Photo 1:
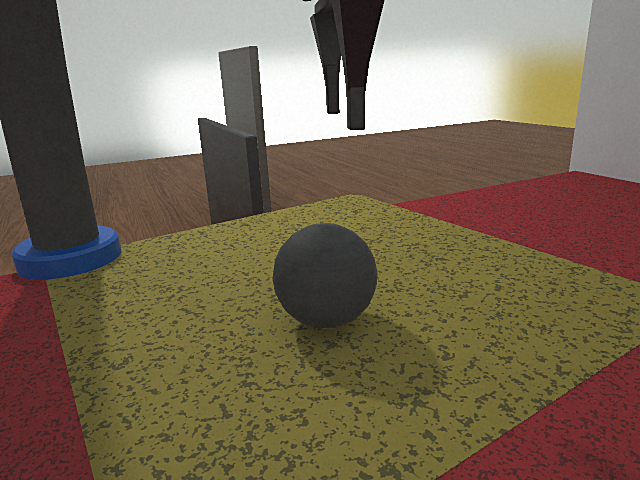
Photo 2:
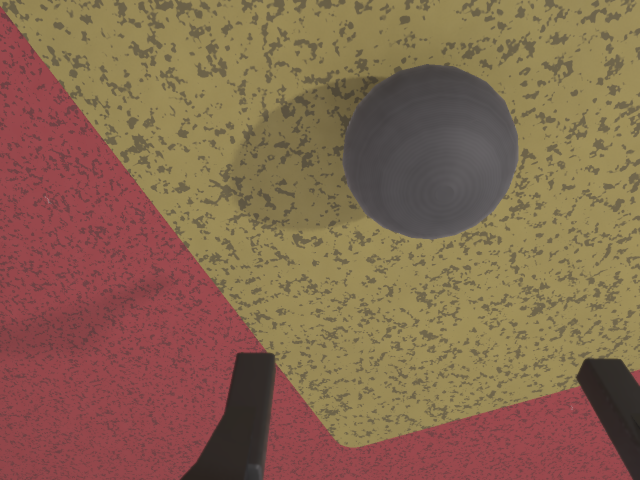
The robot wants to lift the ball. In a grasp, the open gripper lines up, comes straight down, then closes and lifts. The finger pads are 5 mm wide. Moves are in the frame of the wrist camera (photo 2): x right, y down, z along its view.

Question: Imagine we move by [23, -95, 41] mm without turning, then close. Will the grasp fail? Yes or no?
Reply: Yes
